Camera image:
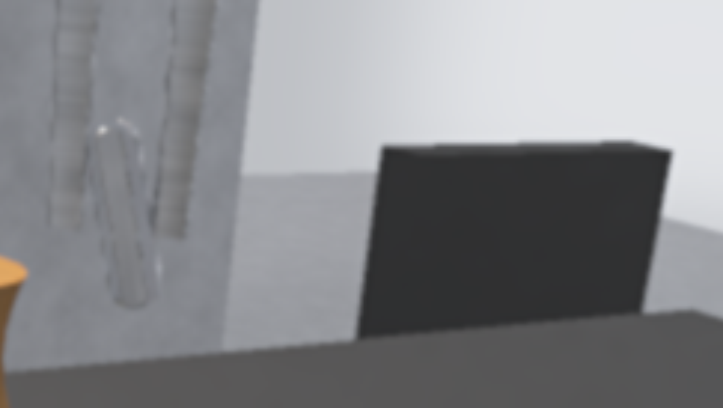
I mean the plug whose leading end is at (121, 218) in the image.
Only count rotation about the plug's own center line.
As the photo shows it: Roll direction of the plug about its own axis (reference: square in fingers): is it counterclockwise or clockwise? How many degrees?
14.7° counterclockwise
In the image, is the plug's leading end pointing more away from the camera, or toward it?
Toward
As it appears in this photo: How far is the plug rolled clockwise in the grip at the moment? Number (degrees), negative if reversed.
-14.7
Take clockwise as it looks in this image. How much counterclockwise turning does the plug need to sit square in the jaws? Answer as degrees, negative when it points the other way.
-14.7
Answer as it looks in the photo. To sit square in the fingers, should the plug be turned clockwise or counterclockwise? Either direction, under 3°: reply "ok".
Clockwise
